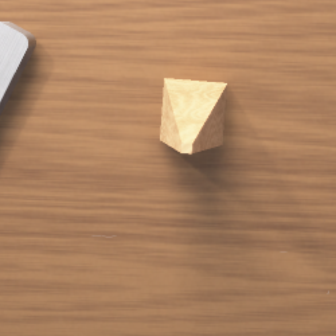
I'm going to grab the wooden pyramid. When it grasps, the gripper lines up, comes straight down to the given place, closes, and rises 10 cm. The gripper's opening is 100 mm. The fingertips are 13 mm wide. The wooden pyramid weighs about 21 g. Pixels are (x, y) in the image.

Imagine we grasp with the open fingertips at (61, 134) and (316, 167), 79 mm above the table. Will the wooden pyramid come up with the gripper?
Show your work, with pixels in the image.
Way in: clear.
The fingers overlap it by 2 mm from their tips.
Width at the pads: 4 mm
Once gripped, the pads press on it about 10° from head-on.
Weight: about 21 g
Center of mass: (191, 119), 0 mm horizontally from the middle of where it's gripped
The pads can hold that.
Answer: Yes
